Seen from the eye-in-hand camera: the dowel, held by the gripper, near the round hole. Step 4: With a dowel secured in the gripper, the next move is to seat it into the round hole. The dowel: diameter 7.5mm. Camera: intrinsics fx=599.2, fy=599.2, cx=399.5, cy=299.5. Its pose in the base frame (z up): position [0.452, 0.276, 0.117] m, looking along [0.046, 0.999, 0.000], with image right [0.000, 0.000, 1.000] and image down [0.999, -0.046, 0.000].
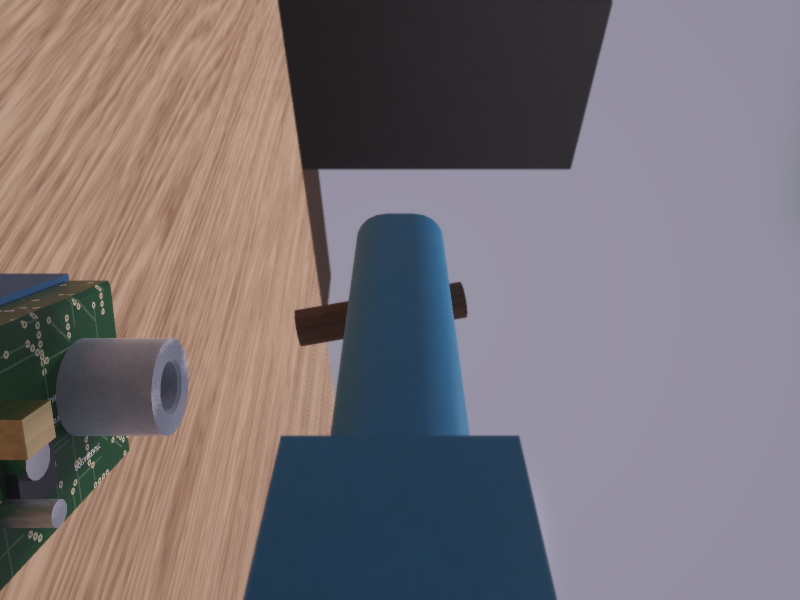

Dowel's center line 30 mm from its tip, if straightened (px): (445, 328)
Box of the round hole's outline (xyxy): [161, 361, 180, 411]
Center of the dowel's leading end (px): (298, 328)
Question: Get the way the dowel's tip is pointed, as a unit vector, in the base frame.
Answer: [0.17, -0.06, -0.98]
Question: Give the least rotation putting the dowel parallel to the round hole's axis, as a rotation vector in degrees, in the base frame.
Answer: [3, 10, 0]
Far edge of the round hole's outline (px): (180, 385)
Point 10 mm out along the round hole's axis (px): (225, 386)
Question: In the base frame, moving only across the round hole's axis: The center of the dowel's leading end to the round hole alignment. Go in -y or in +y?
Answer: -y
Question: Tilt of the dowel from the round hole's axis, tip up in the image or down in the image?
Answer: Down
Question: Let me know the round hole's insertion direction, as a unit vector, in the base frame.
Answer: [0.00, 0.00, -1.00]
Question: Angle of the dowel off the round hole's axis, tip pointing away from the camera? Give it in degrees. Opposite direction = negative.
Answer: -2.1
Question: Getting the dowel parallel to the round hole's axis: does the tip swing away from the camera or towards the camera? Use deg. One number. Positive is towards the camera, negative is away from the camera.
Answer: -2.1
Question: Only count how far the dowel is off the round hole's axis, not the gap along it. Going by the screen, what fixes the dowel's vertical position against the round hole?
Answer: Bring it lower
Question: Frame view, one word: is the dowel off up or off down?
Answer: up
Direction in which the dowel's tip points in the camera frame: [-0.98, 0.17, -0.05]
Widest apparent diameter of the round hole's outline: 49 px
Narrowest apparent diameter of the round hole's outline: 18 px
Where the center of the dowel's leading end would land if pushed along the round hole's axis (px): (193, 328)
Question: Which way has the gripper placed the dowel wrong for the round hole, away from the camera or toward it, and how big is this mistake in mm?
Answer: Away from the camera, 10.8 mm.
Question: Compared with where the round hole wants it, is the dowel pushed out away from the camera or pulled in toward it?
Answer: Pushed out
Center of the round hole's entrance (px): (171, 386)
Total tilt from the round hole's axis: 10.3°
